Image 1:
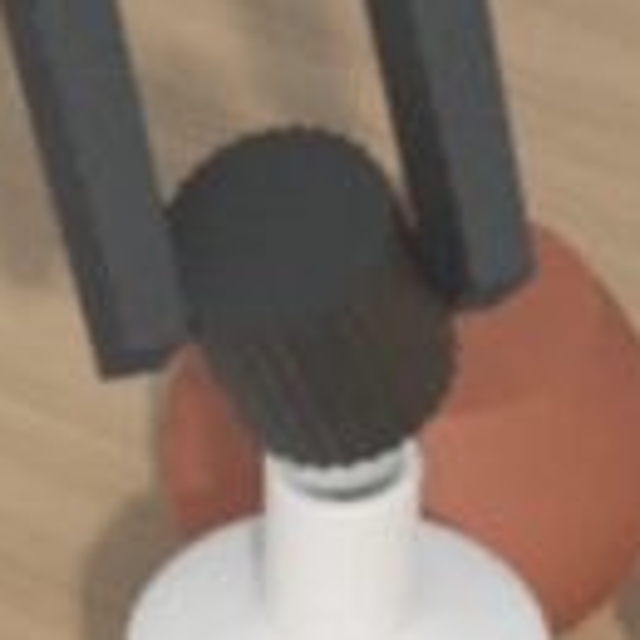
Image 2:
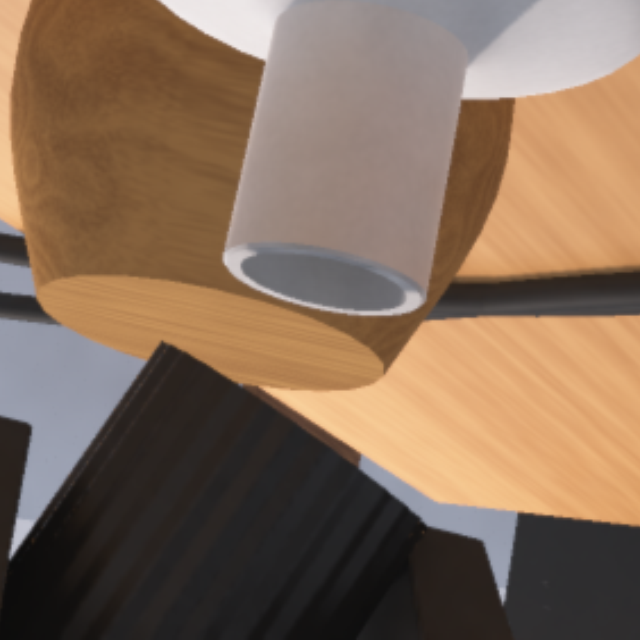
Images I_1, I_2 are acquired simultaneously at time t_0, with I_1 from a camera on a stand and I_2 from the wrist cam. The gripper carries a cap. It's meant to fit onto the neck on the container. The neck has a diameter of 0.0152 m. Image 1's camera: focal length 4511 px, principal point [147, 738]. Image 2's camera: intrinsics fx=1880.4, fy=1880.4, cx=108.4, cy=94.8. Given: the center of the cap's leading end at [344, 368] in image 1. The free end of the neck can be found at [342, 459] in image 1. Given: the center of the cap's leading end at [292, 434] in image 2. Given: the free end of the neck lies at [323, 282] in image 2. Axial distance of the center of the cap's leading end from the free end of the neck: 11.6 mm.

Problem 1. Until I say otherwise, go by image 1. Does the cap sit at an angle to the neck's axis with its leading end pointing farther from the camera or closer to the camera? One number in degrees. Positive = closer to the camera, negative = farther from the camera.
-18

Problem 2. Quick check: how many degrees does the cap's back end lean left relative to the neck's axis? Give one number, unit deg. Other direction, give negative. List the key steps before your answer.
Leading end at [344, 368]
20 mm back along its center line: [287, 255]
If it were straight, that would be at [348, 203]
The difference has a component of 59.1 px left
At about 10.72 px/mm, that's 59.1 / 10.72 = 5.5 mm
Its back end leans asin(5.5 / 20) = 16° that way, so its leading end points right
Final answer: 16

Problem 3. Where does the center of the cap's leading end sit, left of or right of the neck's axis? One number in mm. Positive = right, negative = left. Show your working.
Leading end at [344, 368], neck at [342, 459]
Gap along the axis ≈ 11.6 mm
Pushed straight on, it lands at [341, 459]
Its miss has a component of 1.4 px left
Scale that way ≈ 10.16 px/mm
Offset = 1.4 / 10.16 = 0.1 mm
Final answer: -0.1
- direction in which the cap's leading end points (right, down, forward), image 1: [0.30, 0.46, 0.84]
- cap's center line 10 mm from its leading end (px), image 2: [213, 551]
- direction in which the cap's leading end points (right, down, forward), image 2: [0.58, -0.80, 0.16]
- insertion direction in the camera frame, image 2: [0.23, -0.91, 0.35]
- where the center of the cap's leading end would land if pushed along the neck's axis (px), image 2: [322, 282]
